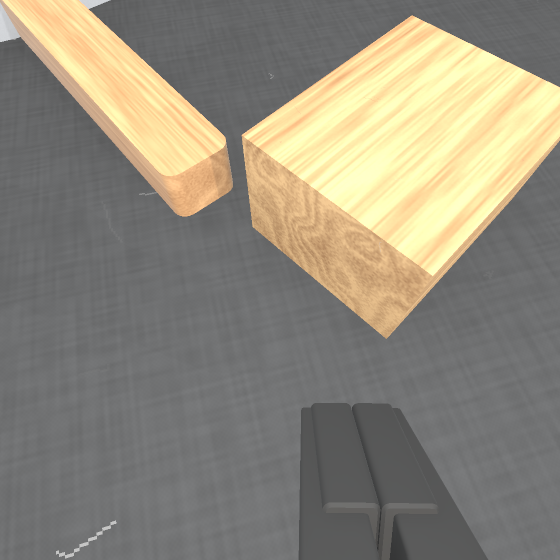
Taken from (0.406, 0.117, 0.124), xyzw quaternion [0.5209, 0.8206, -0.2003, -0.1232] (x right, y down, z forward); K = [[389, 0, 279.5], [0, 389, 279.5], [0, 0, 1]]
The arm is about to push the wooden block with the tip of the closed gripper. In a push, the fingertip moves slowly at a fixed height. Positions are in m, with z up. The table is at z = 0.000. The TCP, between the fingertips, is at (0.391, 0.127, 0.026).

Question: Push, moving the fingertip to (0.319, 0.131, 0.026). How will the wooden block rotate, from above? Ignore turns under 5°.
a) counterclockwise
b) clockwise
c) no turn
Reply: a

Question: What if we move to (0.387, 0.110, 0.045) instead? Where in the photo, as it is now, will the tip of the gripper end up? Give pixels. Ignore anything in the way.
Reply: (292, 370)

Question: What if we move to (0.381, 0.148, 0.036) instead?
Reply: (466, 429)
